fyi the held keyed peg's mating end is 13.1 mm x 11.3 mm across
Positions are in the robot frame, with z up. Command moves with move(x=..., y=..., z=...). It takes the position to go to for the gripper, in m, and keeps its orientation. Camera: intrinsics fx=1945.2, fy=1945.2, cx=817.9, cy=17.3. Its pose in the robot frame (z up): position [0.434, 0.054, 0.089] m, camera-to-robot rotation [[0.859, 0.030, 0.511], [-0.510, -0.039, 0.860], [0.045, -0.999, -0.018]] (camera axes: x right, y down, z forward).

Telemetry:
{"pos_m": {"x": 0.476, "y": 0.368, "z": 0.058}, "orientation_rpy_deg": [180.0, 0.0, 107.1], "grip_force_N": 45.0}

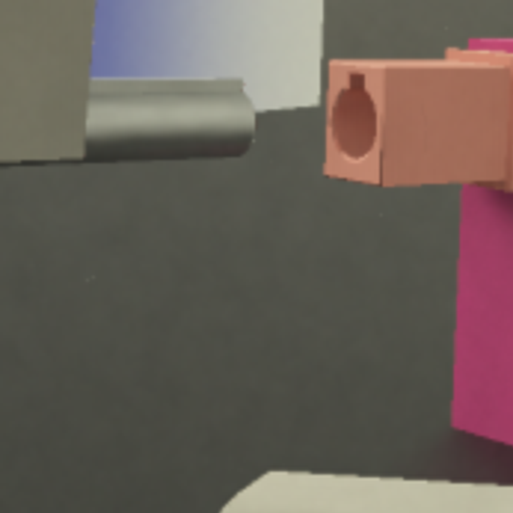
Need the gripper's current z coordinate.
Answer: 0.058
